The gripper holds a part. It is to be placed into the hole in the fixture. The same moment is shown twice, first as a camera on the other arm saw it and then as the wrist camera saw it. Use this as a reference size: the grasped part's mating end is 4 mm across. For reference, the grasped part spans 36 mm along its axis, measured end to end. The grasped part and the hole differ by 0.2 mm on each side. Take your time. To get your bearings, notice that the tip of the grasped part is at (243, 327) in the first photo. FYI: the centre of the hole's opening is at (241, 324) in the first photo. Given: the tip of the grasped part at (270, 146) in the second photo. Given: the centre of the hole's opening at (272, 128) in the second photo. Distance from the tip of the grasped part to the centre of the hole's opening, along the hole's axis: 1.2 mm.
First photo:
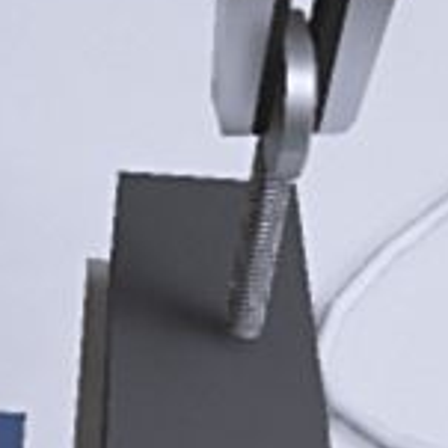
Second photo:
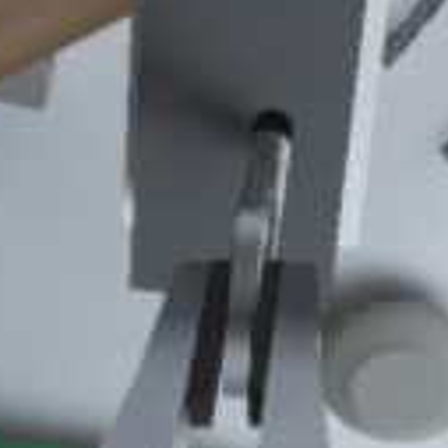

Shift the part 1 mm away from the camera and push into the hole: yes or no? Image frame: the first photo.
Yes. It's already straight, so go ahead.
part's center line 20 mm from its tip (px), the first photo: (270, 179)
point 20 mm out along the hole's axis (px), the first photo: (270, 183)
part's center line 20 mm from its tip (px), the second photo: (254, 246)
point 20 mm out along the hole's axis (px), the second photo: (259, 231)
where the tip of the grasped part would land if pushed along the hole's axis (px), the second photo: (270, 140)
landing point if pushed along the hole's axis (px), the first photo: (241, 334)
